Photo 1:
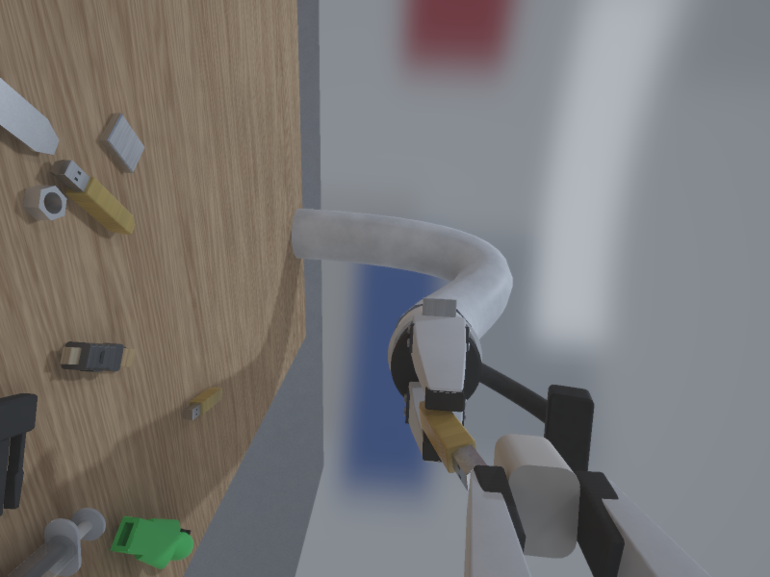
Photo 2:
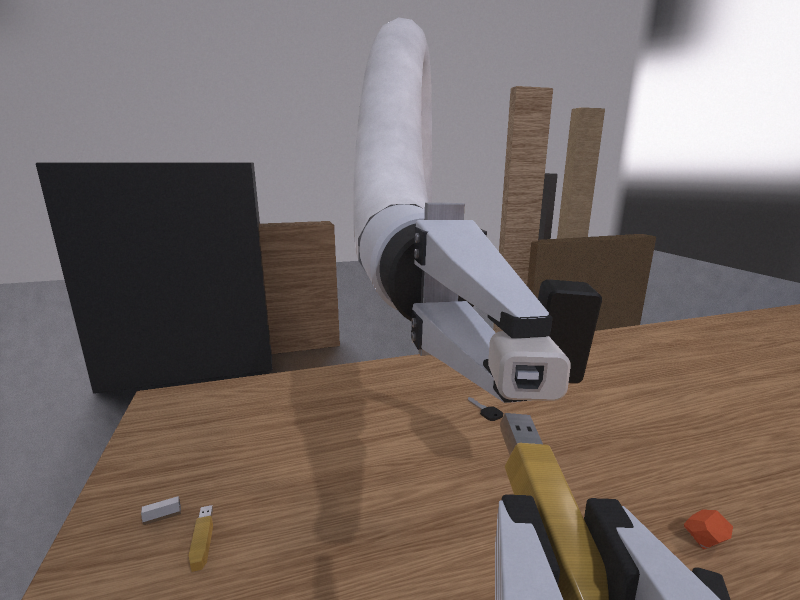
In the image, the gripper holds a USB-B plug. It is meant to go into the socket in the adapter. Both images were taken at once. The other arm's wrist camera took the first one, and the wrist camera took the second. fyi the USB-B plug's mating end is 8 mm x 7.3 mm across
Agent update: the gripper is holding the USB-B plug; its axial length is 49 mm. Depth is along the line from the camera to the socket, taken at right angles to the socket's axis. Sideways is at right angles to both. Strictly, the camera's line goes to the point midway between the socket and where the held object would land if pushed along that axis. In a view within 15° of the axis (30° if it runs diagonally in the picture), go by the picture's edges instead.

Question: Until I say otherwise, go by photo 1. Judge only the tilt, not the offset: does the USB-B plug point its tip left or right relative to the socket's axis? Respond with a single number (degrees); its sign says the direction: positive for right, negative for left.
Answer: 13
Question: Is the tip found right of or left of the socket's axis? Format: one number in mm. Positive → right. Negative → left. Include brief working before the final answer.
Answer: Tip at [477, 480], socket at [522, 477]
Gap along the axis ≈ 7.1 mm
Pushed straight in, it lands at [480, 492]
Its miss has a component of 44.3 px left
Scale that way ≈ 3.51 px/mm
Offset = 44.3 / 3.51 = 12.6 mm
Answer: -12.6
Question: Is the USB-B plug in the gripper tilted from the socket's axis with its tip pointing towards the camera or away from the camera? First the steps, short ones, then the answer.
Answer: Tip at [477, 480]
30 mm back along its center line: [443, 430]
If it were straight, that would be at [467, 441]
The difference has a component of 19.7 px towards the camera
At about 2.66 px/mm, that's 19.7 / 2.66 = 7.4 mm
Its back end leans asin(7.4 / 30) = 14° that way, so its tip points away from the camera
Answer: Away
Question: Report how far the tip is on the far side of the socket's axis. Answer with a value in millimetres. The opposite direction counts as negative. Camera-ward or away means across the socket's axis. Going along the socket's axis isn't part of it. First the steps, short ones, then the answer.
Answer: Photo 1: tip at [477, 480], socket at [522, 477]
Photo 2: tip at [512, 421], socket at [528, 377]
Let g be the gap along the axis, d the offset away from photo 1's camera, and s the offset to the right in photo 1
s ≈ -12.6 mm
In photo 1 it looks 4.0 mm out along the axis: 0.47 g - 0.88 d - 0.09 s = 4.0
In photo 2 it looks -10.7 mm across the axis (right is positive): -0.57 d + 0.82 s = -10.7
Solving: g = 7.3 mm, d = 0.6 mm
Answer: 0.6
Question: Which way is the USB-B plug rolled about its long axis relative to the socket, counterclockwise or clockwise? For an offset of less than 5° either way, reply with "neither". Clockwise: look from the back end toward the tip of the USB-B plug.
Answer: Clockwise
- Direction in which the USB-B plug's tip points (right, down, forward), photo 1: [0.21, 0.18, -0.96]
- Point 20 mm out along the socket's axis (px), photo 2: [547, 409]
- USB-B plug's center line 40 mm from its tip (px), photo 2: [569, 562]
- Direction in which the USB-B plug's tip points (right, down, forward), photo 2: [-0.09, -0.54, 0.84]
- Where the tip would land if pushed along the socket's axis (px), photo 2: [508, 409]
